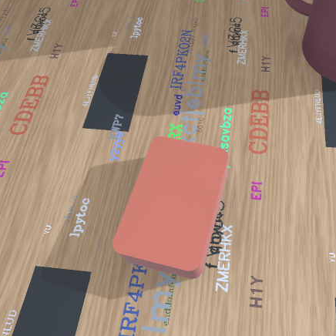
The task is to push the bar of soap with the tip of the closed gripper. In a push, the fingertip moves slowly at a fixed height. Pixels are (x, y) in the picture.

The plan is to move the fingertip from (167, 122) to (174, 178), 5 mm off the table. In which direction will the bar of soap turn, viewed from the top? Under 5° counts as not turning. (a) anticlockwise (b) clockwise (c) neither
c
